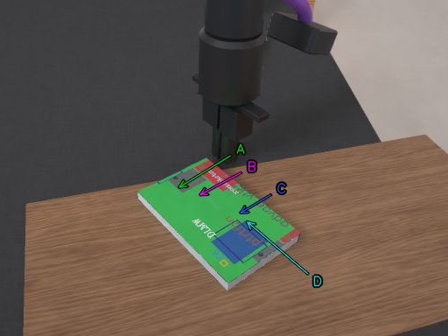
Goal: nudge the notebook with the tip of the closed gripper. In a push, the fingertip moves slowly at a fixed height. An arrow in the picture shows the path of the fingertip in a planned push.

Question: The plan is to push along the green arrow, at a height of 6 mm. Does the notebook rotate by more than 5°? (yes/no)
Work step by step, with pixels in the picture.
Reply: The push goes from (230, 155) to (179, 187).
In the picture, it goes mostly left.
The center of mass is at (215, 215).
The push's line passes above the center of mass.
Pushing left, above the center of mass, turns it counterclockwise.
Answer: yes
